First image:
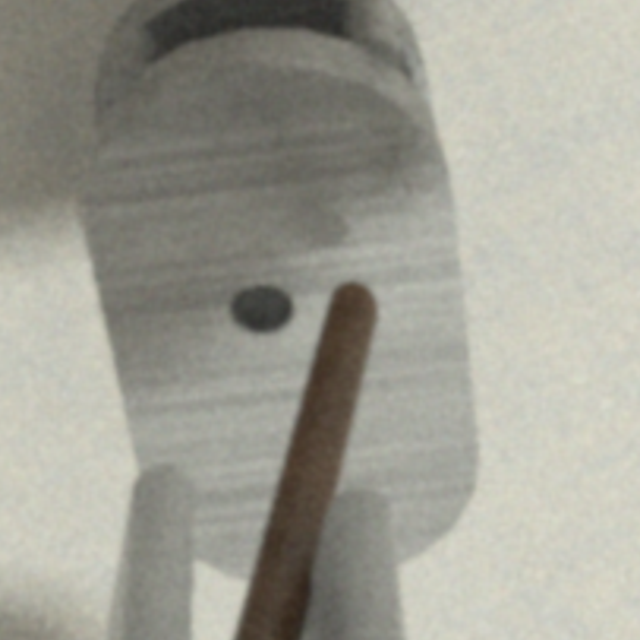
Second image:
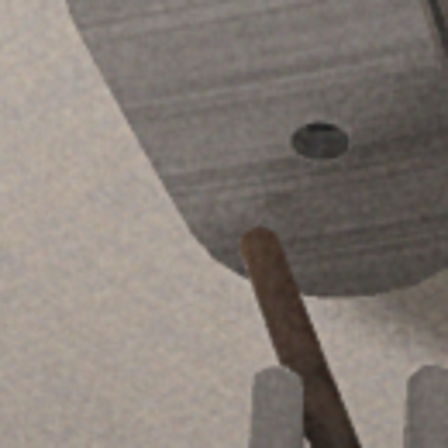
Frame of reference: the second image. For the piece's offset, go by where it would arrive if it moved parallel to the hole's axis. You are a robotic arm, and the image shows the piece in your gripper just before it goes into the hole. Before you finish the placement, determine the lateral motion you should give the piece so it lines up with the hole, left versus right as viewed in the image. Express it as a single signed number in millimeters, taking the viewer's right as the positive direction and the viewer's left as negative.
+6 mm

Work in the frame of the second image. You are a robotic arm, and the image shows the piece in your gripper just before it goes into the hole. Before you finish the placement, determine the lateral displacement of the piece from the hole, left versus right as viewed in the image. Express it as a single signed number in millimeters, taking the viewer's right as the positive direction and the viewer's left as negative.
-6 mm

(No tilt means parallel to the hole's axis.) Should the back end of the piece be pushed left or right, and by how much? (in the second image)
Left, 19.0°

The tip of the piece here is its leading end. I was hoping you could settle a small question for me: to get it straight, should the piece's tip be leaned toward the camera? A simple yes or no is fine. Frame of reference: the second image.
Yes

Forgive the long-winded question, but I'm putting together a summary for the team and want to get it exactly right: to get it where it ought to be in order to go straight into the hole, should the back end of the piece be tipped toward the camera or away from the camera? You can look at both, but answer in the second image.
Away

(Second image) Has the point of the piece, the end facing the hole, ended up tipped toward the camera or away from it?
Away from it

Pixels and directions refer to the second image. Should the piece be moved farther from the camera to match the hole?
No

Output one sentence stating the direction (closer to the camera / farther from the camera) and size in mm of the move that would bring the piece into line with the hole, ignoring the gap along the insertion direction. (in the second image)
Move it 10 mm closer to the camera.

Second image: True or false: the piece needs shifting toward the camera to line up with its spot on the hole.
True
